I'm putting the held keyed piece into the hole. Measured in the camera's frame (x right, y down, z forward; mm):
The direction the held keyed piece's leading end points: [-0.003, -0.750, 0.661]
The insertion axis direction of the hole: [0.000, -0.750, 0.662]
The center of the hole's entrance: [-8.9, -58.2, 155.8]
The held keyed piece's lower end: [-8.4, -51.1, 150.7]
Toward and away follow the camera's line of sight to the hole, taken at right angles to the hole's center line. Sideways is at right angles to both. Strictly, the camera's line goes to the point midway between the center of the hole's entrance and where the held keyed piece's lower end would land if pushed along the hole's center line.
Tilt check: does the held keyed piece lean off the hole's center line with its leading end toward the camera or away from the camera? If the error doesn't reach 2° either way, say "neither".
neither
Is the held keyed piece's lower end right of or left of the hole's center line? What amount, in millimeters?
Right, 0.6 mm
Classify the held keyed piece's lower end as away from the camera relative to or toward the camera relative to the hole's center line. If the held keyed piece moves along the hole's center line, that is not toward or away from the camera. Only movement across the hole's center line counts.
Away
